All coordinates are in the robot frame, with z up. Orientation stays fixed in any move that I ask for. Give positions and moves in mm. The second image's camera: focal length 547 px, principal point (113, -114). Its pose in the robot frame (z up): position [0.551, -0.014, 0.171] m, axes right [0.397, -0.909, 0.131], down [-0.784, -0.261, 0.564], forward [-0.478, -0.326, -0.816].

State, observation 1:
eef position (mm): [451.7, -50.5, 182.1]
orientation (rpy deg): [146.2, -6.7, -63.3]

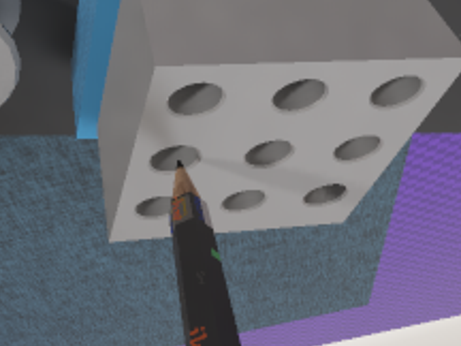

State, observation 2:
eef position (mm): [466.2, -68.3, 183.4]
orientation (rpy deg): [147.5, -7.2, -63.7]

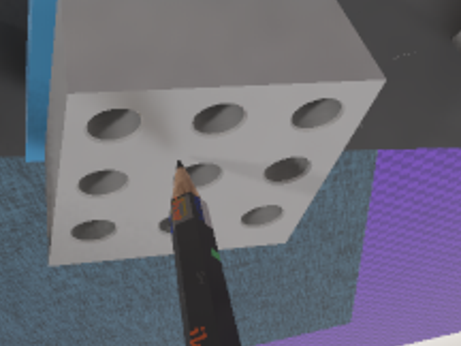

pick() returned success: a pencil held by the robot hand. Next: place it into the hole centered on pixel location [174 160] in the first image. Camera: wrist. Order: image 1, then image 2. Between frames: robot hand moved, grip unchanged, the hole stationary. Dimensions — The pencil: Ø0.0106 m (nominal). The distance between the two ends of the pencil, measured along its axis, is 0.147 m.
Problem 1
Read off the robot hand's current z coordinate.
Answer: 183.4 mm

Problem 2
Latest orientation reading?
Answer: [147.5, -7.2, -63.7]

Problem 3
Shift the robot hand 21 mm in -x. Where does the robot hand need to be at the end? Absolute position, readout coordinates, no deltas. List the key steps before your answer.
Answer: Now at [466.2, -68.3, 183.4]
Move by [-21.0, 0.0, 0.0]
x: 466.2 - 21.0 = 445.2
y: -68.3 + 0.0 = -68.3
z: 183.4 + 0.0 = 183.4
Final answer: [445.2, -68.3, 183.4]
